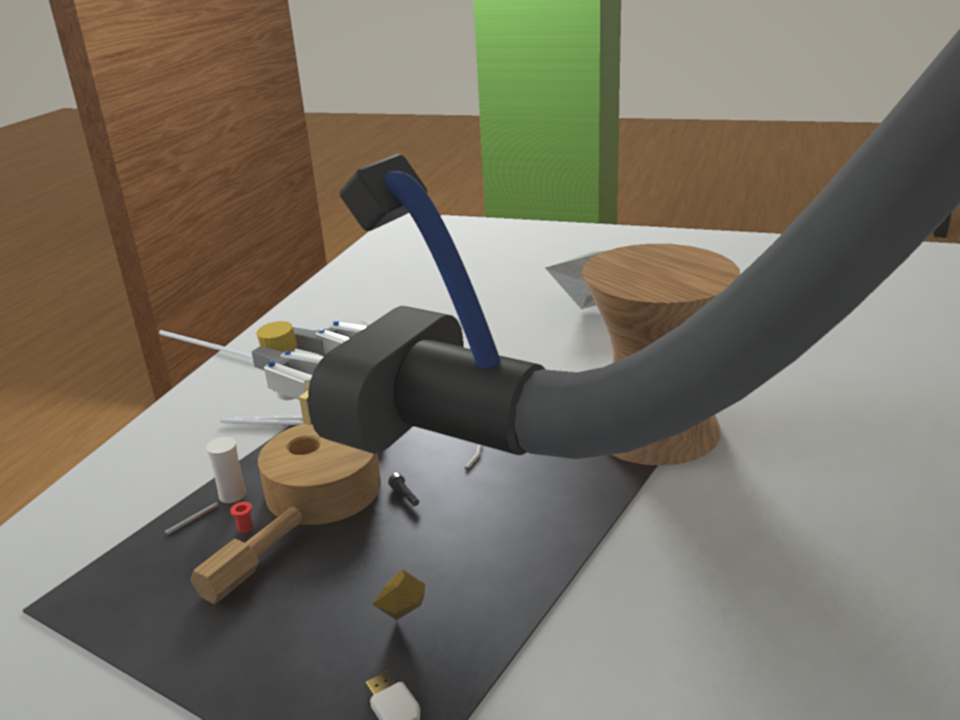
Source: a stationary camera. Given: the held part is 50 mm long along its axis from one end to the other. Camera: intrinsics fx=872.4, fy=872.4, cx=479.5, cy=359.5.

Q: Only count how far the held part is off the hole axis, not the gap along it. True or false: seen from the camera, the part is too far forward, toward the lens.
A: False
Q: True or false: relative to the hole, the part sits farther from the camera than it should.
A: True
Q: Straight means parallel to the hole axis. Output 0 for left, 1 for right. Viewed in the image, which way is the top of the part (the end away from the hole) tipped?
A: 0
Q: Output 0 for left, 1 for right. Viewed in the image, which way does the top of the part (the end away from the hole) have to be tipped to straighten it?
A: 1
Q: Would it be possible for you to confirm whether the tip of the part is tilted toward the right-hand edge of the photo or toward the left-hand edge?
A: It is tilted toward the right-hand edge.
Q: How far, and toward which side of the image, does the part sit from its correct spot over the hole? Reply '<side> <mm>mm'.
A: left 2mm
